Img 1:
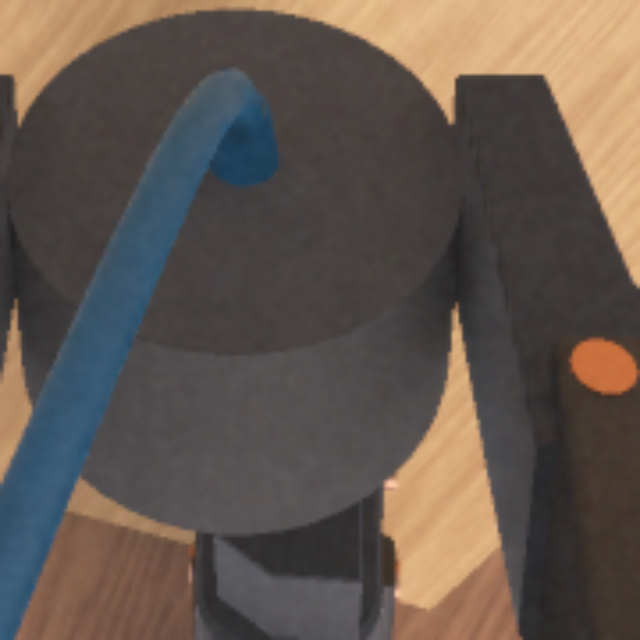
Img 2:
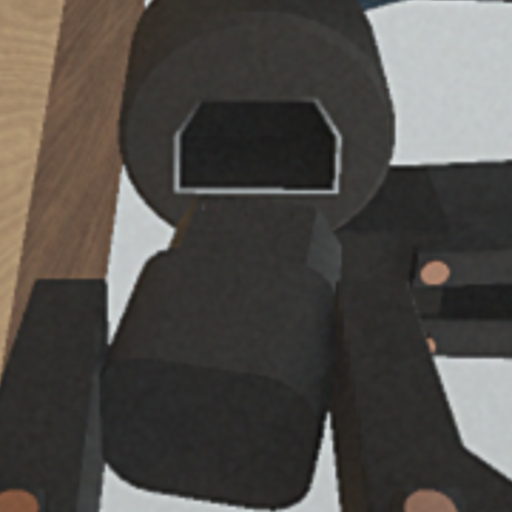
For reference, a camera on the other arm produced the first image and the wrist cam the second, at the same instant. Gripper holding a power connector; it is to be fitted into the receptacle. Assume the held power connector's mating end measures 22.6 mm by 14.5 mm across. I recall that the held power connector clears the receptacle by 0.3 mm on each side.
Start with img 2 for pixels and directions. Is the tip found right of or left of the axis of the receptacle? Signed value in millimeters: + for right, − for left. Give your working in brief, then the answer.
Tip at x=258, y=243, receptacle at x=257, y=146
Gap along the axis ≈ 16.8 mm
Pushed straight in, it lands at x=254, y=173
Its miss has a component of 4.3 px left
Scale that way ≈ 6.76 px/mm
Offset = 4.3 / 6.76 = 0.6 mm
Answer: -0.6
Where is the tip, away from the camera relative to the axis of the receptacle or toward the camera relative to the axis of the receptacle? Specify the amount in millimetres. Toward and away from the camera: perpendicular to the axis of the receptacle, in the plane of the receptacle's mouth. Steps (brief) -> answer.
Img 2: tip at x=258, y=243, receptacle at x=257, y=146
Img 1: tip at x=290, y=453, receptacle at x=243, y=337
Let g be the gap along the axis, d the offset away from img 2's camera, and s the offset to the right in img 2
s ≈ -0.6 mm
In img 2 it looks 13.0 mm out along the axis: 0.54 g + 0.84 d = 13.0
In img 1 it looks 4.8 mm across the axis (right is positive): 0.99 d - 0.12 s = 4.8
Solving: g = 16.6 mm, d = 4.8 mm
Answer: 4.8 mm away
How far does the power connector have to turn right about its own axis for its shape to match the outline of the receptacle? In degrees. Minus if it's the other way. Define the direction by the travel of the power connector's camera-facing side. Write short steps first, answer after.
Across its tip, its midline runs from x=176, y=233 to x=341, y=254
Matched to the receptacle, that would run from x=176, y=233 to x=341, y=254
So it's rolled about 0°
Answer: 0
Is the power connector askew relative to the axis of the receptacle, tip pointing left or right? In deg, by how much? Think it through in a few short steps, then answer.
Tip at x=258, y=243
30 mm back along its center line: x=212, y=407
If it were straight, that would be at x=265, y=411
The difference has a component of 53.4 px left
At about 8.94 px/mm, that's 53.4 / 8.94 = 6.0 mm
Its tail end leans asin(6.0 / 30) = 12° that way, so its tip points right
Answer: 12 deg right
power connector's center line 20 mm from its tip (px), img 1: x=290, y=540
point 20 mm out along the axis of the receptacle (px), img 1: x=243, y=475
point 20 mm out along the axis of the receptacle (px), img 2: x=262, y=229
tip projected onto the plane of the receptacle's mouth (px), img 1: x=292, y=337
